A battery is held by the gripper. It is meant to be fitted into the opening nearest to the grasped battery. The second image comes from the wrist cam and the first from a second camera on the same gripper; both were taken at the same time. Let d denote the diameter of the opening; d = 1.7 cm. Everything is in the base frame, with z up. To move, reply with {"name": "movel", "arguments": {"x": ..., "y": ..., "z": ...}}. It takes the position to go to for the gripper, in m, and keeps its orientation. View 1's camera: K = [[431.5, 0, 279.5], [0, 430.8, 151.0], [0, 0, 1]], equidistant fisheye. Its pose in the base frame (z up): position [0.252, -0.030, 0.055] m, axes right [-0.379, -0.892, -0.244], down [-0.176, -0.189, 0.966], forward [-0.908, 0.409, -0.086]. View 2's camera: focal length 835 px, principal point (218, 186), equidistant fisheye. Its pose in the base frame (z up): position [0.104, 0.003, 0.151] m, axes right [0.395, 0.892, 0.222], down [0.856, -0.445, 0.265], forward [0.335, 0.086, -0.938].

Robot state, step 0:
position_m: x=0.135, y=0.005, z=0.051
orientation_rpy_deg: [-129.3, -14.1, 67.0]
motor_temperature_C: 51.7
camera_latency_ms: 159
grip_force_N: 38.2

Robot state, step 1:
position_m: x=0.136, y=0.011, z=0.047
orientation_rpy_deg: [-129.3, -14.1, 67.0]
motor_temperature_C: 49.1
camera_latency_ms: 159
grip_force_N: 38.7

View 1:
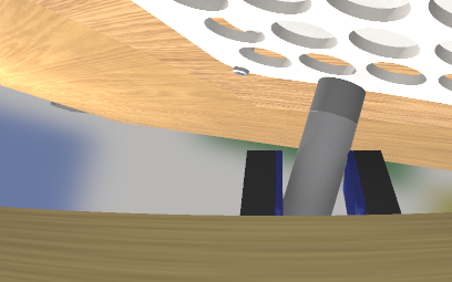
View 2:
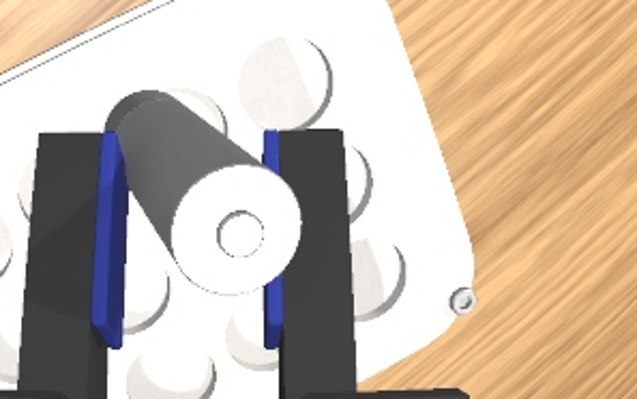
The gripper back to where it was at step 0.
{"name": "movel", "arguments": {"x": 0.135, "y": 0.005, "z": 0.051}}
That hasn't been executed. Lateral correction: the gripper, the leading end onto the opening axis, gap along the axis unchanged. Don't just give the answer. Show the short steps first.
Now at x=0.136, y=0.011, z=0.047
Move by x=0.004, y=0.005, z=0.000
x: 0.136 + 0.004 = 0.140
y: 0.011 + 0.005 = 0.016
z: 0.047 + 0.000 = 0.047
Answer: {"name": "movel", "arguments": {"x": 0.140, "y": 0.016, "z": 0.047}}
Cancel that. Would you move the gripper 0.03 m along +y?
{"name": "movel", "arguments": {"x": 0.136, "y": 0.041, "z": 0.047}}
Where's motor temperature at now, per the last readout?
49.1 C
